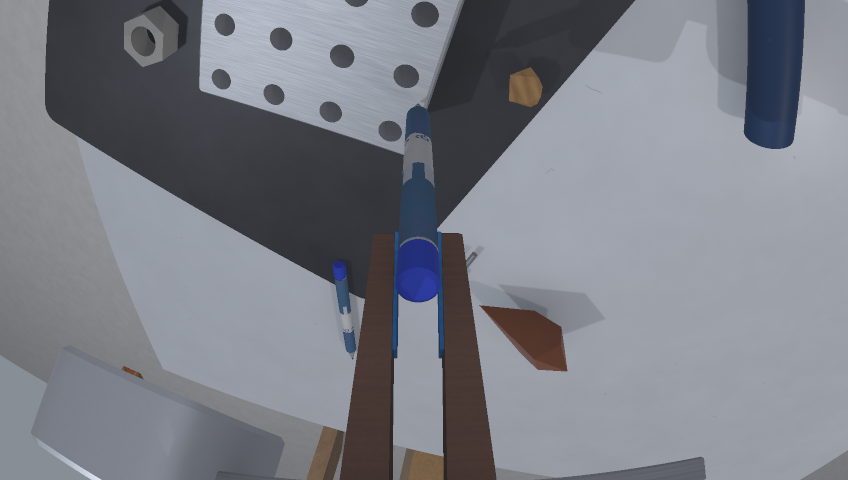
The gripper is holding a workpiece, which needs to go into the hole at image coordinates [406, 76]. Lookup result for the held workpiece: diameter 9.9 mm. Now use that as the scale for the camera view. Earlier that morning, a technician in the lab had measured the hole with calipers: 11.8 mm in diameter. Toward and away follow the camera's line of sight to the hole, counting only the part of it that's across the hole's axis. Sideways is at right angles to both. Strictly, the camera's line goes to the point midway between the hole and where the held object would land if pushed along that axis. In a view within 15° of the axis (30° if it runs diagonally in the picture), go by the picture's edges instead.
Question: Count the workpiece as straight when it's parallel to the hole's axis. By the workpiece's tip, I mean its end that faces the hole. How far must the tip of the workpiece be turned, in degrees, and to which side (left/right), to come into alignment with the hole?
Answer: 6 degrees, right
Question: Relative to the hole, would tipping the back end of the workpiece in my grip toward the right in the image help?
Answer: No
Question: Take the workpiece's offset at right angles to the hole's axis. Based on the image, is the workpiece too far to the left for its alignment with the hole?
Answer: No
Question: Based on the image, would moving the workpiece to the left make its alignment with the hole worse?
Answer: No
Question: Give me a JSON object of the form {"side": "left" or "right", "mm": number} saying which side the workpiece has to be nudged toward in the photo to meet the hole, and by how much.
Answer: {"side": "left", "mm": 10.4}
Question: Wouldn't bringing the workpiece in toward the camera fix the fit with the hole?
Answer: Yes
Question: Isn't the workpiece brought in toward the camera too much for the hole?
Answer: No
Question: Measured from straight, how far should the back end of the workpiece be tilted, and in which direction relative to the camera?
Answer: 13°, away from the camera
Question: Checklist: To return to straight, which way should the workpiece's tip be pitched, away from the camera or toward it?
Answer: The tip should be pitched 13° toward the camera.
